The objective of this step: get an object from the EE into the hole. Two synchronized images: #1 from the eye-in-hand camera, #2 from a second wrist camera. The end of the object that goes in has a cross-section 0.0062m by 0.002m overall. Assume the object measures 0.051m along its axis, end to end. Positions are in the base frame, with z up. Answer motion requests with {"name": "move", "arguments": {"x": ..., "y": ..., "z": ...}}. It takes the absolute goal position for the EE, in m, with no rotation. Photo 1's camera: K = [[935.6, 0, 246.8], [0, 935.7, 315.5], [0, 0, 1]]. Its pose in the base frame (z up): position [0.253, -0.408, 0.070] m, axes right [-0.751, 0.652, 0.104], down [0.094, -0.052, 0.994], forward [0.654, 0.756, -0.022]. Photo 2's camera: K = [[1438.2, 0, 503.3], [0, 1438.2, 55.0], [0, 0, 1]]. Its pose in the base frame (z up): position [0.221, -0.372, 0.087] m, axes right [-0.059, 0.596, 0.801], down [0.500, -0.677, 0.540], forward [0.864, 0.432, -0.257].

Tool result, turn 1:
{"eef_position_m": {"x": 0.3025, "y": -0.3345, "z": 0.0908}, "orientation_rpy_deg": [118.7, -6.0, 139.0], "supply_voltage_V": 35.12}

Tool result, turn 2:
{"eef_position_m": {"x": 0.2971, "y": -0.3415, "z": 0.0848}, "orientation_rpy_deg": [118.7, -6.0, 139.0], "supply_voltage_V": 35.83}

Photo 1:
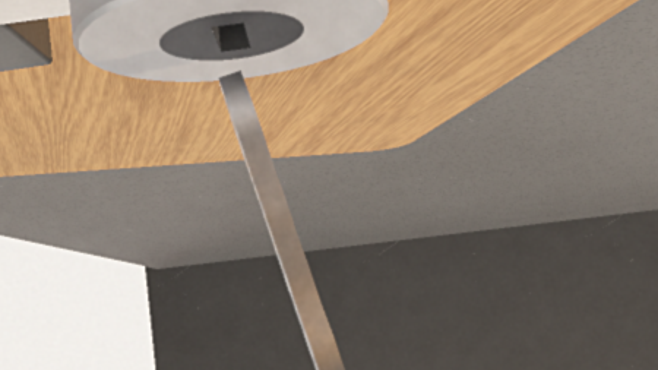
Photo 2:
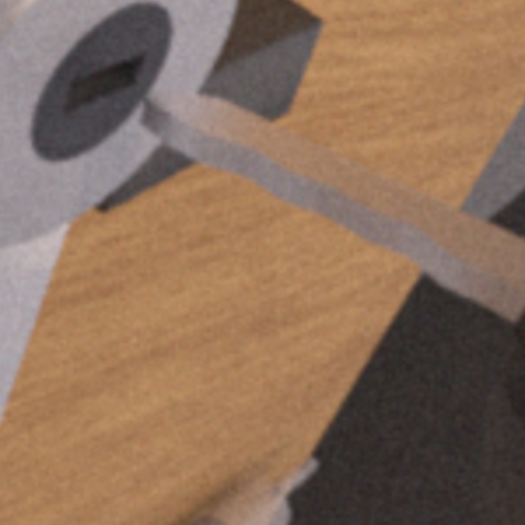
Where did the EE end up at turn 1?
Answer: {"x": 0.3025, "y": -0.3345, "z": 0.0908}
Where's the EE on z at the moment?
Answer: 0.0848 m
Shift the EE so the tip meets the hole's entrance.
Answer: {"name": "move", "arguments": {"x": 0.2956, "y": -0.3425, "z": 0.0820}}
